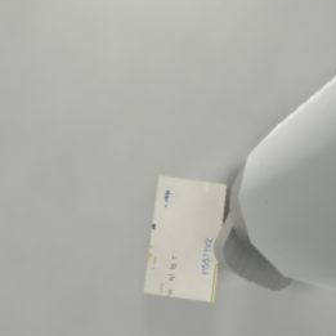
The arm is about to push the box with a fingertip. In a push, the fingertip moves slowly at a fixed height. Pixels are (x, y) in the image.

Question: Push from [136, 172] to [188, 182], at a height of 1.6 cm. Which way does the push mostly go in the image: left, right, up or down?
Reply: right

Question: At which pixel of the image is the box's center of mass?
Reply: [185, 237]

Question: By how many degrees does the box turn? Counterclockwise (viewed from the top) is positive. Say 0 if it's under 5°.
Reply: -22
